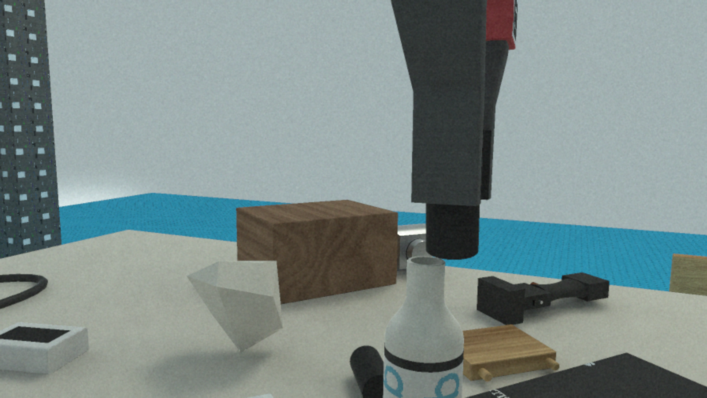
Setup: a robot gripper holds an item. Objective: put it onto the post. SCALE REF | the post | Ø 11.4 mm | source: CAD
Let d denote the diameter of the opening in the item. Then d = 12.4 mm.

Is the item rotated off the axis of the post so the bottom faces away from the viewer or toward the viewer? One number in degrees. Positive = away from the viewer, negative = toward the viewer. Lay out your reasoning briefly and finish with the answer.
Bottom at (451, 250)
10 mm back along its center line: (452, 218)
If it were straight, that would be at (453, 218)
The difference has a component of 0.7 px toward the viewer
At about 0.58 px/mm, that's 0.7 / 0.58 = 1.2 mm
Its back end leans asin(1.2 / 10) = 7° that way, so its bottom points away from the viewer
Answer: 7
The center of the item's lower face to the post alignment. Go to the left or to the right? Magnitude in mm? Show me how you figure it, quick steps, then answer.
Bottom at (451, 250), post at (426, 260)
Gap along the axis ≈ 3.1 mm
Pushed straight on, it lands at (451, 260)
Its miss has a component of 25.4 px to the right
Scale that way ≈ 3.36 px/mm
Offset = 25.4 / 3.36 = 7.6 mm
Answer: left, 7.6 mm
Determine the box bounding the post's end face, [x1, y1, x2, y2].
[407, 256, 445, 265]
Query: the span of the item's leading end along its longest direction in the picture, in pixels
53 px
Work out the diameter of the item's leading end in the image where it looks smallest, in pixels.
18 px
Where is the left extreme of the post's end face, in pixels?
(407, 259)
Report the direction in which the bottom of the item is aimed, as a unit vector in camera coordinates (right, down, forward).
[0.03, 0.97, 0.26]
